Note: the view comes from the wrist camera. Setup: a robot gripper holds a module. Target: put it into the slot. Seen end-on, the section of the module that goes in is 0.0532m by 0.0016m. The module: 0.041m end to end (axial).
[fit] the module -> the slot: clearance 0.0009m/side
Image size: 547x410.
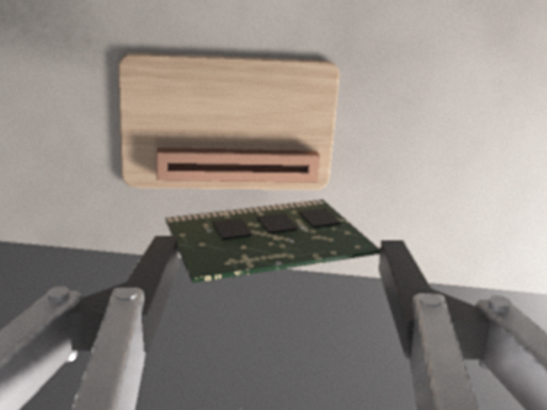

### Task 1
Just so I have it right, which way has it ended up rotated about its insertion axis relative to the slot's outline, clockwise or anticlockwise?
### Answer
Anticlockwise
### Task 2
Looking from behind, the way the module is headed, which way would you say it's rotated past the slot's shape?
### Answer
Counterclockwise.
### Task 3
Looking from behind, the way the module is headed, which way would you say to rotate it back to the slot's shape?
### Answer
Clockwise.
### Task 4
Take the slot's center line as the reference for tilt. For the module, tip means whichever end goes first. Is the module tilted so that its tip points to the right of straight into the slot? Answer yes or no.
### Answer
no
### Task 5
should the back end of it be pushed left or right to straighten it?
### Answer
left
